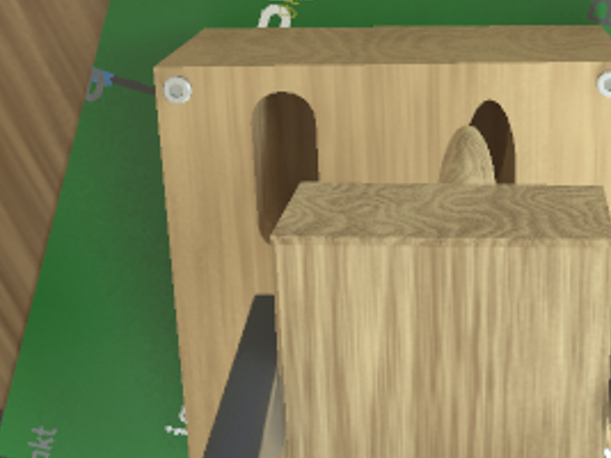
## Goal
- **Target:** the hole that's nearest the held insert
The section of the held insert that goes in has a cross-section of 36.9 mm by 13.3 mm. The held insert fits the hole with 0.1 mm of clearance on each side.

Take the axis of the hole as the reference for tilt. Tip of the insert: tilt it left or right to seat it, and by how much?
Left by 4°
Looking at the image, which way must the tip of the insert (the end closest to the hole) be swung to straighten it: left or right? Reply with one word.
left
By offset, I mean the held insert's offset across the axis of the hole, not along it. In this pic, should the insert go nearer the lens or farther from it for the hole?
Farther
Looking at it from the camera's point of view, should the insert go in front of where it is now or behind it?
behind
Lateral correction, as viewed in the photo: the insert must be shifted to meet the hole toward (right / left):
Right
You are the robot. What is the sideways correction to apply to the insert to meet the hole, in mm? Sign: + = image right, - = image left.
+6.2 mm
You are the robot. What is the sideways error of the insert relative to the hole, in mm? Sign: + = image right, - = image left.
-6.2 mm
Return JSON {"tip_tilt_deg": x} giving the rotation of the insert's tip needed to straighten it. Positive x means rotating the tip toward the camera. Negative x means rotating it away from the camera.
{"tip_tilt_deg": -2}
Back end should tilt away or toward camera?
toward
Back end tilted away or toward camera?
away
